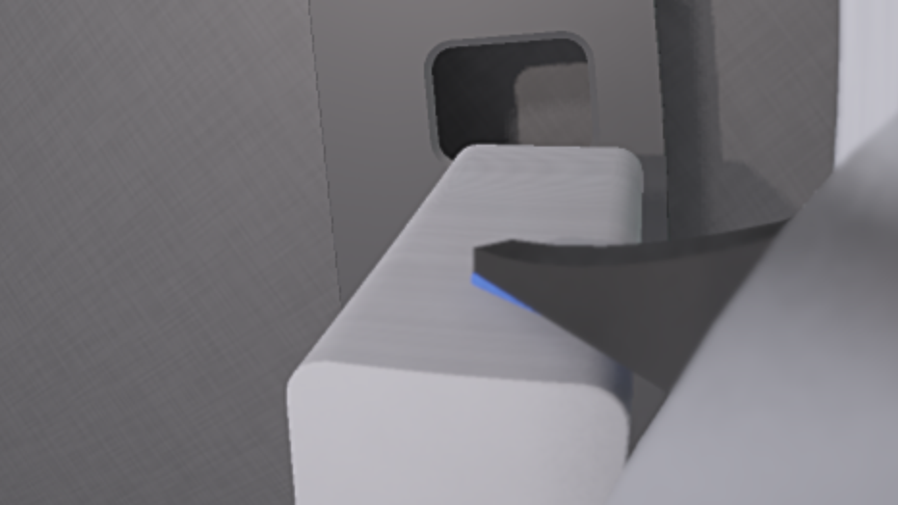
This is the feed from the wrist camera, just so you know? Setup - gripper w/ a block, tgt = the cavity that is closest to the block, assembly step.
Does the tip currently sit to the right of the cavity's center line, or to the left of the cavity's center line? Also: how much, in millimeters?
Right, 13.9 mm
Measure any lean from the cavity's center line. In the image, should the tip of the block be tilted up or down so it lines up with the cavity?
down
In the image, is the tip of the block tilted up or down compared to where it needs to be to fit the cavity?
up
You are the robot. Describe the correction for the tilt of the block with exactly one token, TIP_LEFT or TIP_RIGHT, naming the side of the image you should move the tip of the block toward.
TIP_RIGHT
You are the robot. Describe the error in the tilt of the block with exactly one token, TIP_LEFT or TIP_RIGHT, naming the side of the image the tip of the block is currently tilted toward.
TIP_LEFT
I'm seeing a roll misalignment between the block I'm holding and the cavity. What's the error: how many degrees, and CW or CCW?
5.1° CW
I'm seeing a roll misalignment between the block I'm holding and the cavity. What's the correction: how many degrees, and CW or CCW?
5.1° CCW
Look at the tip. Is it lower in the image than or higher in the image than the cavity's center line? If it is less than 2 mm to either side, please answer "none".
Lower
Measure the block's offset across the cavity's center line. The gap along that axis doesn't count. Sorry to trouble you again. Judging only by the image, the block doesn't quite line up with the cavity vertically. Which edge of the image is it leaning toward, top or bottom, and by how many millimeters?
Bottom, 13.8 mm
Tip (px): x=547, y=212
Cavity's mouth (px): x=510, y=102
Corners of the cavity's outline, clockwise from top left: x=428, y=49, x=584, y=36, x=594, y=157, x=439, y=164
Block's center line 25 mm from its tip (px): x=528, y=267
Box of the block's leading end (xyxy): [454, 143, 643, 279]
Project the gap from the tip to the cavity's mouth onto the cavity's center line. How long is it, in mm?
Hard to tell from nearly end-on: probably 23 to 44 mm. A look from the side would help.
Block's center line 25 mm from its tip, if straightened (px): x=521, y=257
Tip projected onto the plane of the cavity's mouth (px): x=572, y=168
